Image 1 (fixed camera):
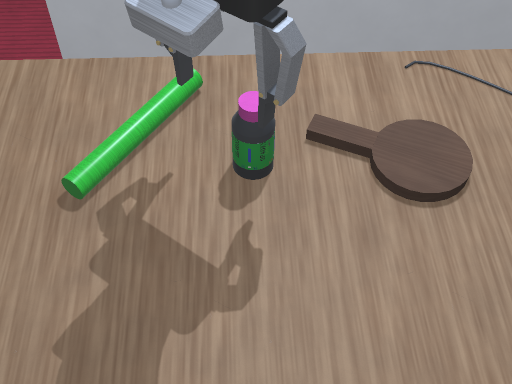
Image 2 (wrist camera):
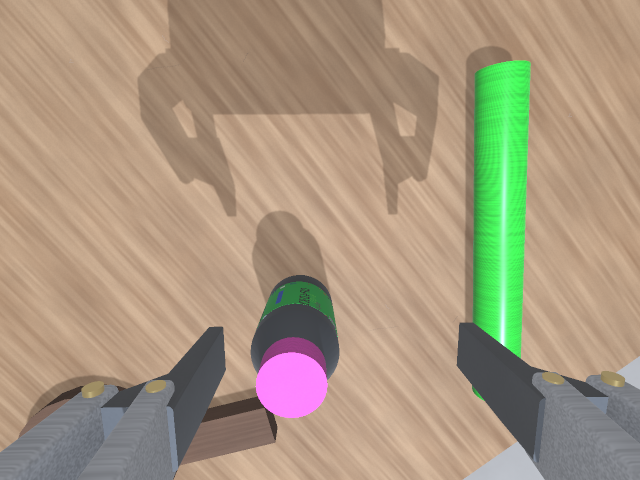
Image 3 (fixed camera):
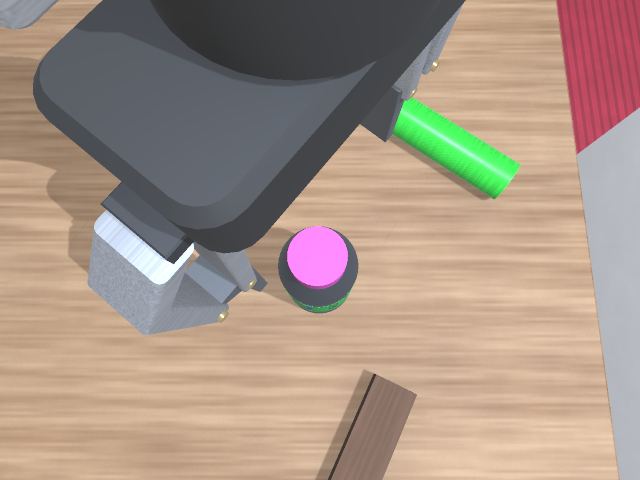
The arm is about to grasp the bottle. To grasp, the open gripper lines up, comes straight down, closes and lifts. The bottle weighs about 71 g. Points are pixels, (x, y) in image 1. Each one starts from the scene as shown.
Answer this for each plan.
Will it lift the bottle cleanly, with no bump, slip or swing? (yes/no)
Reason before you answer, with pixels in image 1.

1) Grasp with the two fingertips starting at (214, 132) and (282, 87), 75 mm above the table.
Way in: clear.
The fingers overlap it by 12 mm from their tips.
Width at the pads: 27 mm
Once gripped, the pads press on it head-on.
Weight: about 71 g
Center of mass: (253, 138), 5 mm horizontally from the middle of where it's gripped
The pads can hold that.
Answer: yes

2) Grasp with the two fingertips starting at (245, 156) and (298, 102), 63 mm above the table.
Way in: clear.
The fingers overlap it by 24 mm from their tips.
They meet a corner or a slope.
That's too steep for friction to hold.
Answer: no

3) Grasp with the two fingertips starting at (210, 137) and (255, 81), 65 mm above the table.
Way in: clear.
The fingers overlap it by 21 mm from their tips.
They meet a corner or a slope.
That's too steep for friction to hold.
Answer: no

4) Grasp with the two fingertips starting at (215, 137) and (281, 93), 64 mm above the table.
Way in: clear.
The fingers overlap it by 22 mm from their tips.
Width at the pads: 36 mm
Once gripped, the pads press on it about 30° from head-on.
Weight: about 71 g
Center of mass: (253, 138), 7 mm horizontally from the middle of where it's gripped
The pads can hold that.
Answer: yes

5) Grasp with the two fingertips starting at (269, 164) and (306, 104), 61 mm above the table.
Way in: clear.
Between the pads: nothing. They close 8 mm to the side of it.
Answer: no

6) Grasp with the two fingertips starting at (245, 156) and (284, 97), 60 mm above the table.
Way in: clear.
The fingers overlap it by 27 mm from their tips.
Width at the pads: 39 mm
Once gripped, the pads press on it about 15° from head-on.
Weight: about 71 g
Center of mass: (253, 138), 11 mm horizontally from the middle of where it's gripped
The pads can hold that.
Answer: yes
